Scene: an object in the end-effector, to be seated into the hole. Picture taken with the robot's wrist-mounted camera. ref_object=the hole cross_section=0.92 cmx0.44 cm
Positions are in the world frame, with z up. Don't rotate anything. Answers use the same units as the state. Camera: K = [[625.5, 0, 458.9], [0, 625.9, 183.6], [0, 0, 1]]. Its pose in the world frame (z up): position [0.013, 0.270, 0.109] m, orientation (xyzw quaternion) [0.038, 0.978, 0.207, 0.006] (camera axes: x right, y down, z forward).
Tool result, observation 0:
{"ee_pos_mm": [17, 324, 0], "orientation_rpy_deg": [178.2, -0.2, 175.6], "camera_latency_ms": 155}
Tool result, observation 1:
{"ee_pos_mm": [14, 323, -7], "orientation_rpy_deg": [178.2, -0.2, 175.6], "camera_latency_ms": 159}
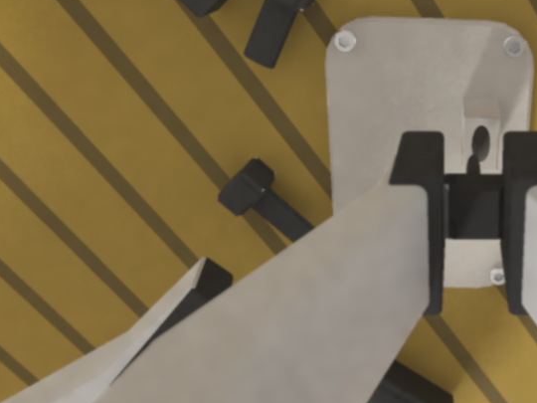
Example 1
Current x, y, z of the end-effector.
[14, 323, -7]
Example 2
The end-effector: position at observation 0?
[17, 324, 0]
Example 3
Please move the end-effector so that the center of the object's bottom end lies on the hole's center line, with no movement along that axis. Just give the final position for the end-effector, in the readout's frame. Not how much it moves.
[12, 320, -7]
